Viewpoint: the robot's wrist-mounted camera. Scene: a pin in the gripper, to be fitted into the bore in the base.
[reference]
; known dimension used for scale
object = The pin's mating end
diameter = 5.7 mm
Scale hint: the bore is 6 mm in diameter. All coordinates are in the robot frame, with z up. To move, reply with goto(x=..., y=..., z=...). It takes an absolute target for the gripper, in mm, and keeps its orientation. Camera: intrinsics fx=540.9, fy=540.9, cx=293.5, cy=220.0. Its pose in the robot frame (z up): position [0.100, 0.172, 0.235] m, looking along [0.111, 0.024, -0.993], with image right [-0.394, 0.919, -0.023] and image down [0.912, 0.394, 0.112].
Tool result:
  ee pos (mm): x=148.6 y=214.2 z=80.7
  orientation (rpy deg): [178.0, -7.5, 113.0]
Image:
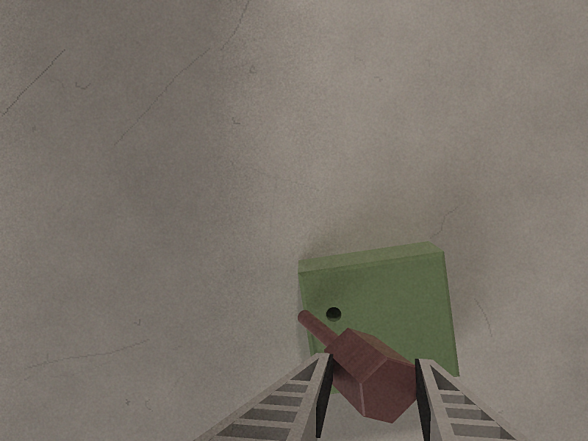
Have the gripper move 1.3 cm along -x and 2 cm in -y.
goto(x=135.6, y=194.2, z=80.7)

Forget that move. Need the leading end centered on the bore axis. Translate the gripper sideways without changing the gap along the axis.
goto(x=144.5, y=225.2, z=80.7)
